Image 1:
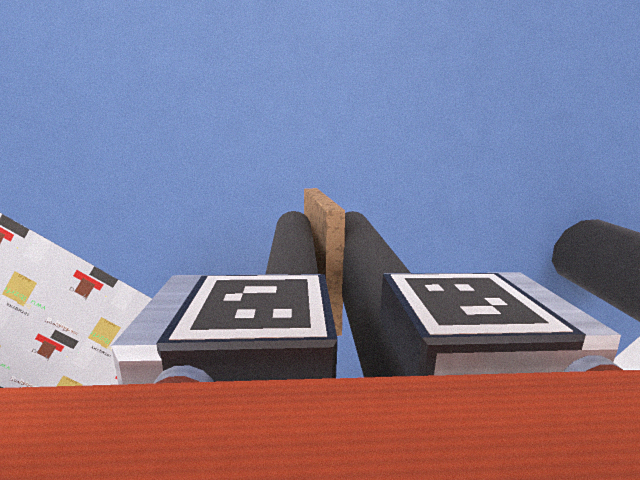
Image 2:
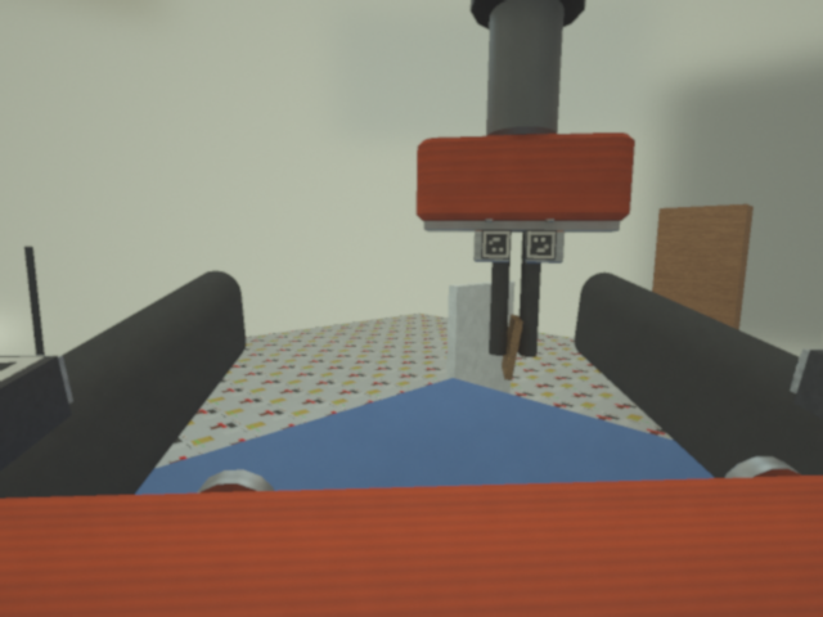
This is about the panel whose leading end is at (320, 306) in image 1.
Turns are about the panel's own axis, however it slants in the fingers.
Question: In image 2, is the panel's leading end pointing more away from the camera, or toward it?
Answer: toward
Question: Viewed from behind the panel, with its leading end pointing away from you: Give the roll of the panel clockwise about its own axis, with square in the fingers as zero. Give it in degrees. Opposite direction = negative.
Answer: -8
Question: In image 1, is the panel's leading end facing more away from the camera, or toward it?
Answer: away
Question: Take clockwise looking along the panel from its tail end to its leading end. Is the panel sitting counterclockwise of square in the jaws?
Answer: yes
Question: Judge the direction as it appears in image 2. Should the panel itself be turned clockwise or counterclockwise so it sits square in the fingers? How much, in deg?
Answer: counterclockwise, 8°
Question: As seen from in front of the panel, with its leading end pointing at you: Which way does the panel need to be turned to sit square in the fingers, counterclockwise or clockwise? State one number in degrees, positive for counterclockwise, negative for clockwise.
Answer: 8
